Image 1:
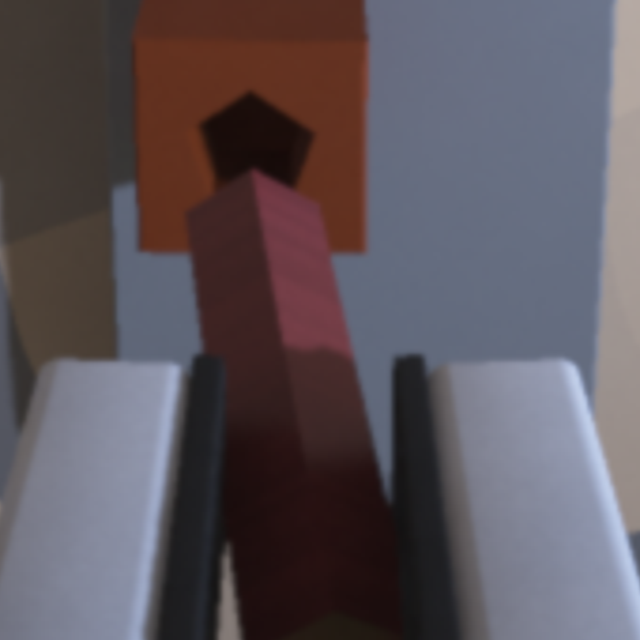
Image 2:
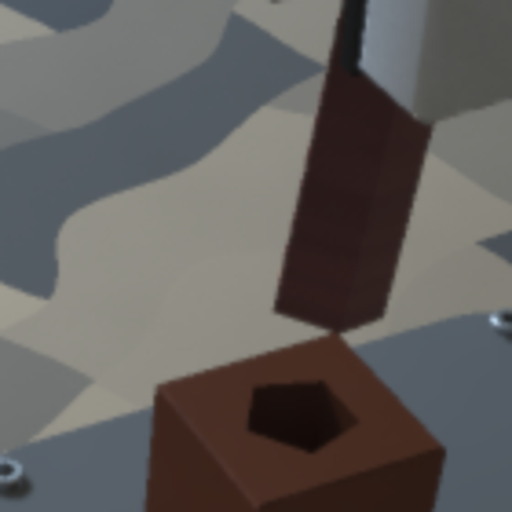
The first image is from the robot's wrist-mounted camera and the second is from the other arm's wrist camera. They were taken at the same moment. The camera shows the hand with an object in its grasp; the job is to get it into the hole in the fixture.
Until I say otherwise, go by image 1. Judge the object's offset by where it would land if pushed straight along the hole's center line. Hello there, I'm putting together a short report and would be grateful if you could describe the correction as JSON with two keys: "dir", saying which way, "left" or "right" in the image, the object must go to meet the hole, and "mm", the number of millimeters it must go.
{"dir": "left", "mm": 0.6}
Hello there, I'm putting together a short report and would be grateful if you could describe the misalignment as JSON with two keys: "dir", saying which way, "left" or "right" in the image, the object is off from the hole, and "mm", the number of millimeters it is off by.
{"dir": "right", "mm": 0.6}
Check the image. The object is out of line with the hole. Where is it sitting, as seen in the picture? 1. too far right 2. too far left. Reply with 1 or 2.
1
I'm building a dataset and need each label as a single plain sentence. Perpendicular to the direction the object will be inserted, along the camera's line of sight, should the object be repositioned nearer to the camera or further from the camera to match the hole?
It should be repositioned nearer to the camera.
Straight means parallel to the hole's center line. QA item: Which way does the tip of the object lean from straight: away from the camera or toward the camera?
The tip leans 10.3° toward the camera.
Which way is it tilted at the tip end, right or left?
left
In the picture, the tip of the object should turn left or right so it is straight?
right
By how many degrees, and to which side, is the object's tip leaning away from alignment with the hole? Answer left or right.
8.0 degrees, left
